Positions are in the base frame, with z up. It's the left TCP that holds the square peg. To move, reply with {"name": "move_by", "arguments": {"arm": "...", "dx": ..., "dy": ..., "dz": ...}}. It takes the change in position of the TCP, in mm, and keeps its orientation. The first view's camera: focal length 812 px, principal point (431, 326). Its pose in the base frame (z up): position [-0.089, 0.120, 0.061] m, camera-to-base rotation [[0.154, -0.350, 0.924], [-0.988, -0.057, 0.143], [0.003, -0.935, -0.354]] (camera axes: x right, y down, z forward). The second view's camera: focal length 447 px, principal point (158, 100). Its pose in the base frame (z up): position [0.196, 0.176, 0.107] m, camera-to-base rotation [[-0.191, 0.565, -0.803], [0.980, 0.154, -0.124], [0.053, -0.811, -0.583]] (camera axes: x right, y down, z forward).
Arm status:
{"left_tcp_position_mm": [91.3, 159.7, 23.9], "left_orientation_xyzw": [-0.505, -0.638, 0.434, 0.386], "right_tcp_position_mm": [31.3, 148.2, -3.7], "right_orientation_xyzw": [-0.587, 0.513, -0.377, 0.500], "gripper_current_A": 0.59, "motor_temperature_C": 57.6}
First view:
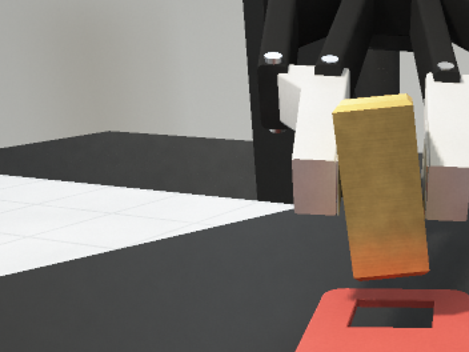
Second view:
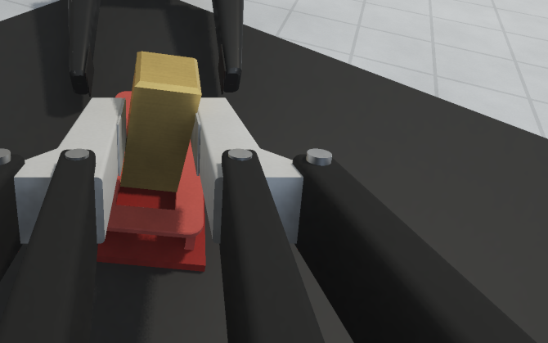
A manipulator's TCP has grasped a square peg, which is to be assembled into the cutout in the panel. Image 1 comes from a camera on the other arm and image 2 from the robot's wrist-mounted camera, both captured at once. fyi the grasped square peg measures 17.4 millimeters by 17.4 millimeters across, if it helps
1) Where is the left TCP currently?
[91.3, 159.7, 23.9]

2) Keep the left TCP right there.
{"name": "move_by", "arguments": {"arm": "left", "dx": 0.0, "dy": 0.0, "dz": 0.0}}

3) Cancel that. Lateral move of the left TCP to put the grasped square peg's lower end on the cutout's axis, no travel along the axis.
{"name": "move_by", "arguments": {"arm": "left", "dx": -3.6, "dy": -0.7, "dz": 0.0}}
